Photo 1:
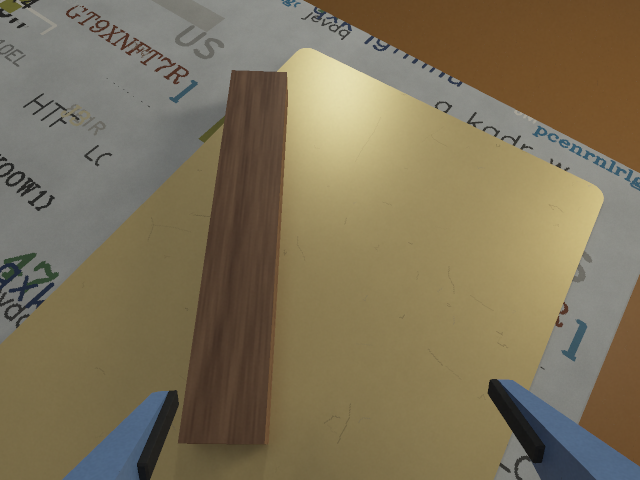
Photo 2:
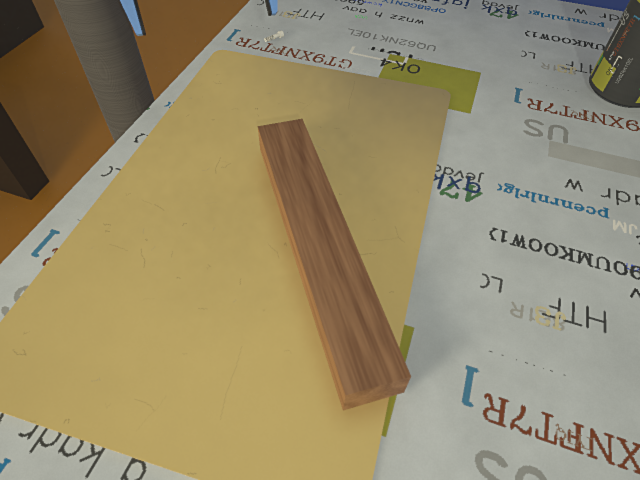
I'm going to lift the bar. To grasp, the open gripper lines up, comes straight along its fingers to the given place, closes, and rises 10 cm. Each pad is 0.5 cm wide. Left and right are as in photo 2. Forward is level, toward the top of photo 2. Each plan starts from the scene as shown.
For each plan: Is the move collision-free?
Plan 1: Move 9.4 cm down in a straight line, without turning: Yes.
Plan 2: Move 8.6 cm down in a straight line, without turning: Yes.
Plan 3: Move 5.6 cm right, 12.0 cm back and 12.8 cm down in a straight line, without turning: No.
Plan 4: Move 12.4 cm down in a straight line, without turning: No.
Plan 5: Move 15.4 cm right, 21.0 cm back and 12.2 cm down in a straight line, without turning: No.
